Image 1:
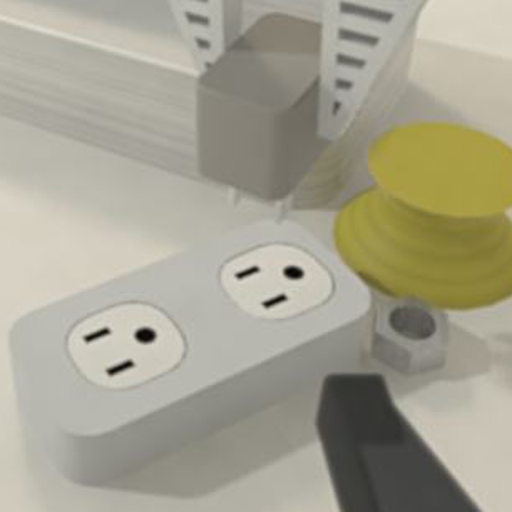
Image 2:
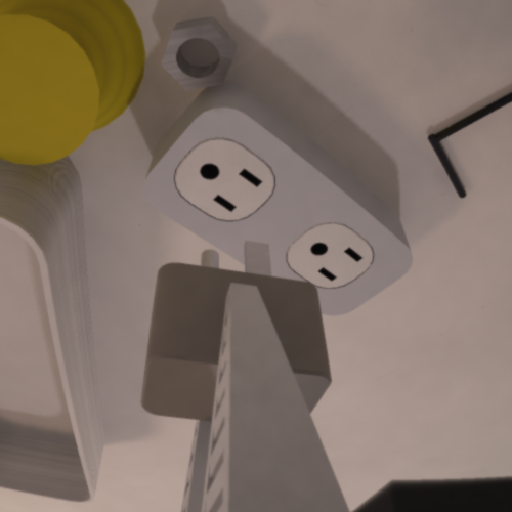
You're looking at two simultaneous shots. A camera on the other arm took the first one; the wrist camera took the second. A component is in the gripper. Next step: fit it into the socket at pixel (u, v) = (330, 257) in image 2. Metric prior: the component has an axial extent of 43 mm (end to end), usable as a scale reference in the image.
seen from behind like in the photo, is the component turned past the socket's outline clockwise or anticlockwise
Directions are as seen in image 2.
anticlockwise
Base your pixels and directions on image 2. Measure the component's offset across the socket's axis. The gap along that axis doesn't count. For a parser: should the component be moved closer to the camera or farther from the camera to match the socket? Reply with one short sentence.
It should be moved farther from the camera.
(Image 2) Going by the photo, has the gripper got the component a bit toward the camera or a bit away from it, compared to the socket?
A bit toward the camera, 30.8 mm.
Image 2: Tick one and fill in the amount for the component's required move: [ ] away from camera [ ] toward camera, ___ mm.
Away from camera, 30.8 mm
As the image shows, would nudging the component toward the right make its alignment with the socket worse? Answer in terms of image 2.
No
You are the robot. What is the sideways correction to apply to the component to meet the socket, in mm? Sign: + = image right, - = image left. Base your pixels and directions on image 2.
+29.8 mm
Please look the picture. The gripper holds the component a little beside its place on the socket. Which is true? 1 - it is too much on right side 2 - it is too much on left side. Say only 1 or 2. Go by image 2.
2
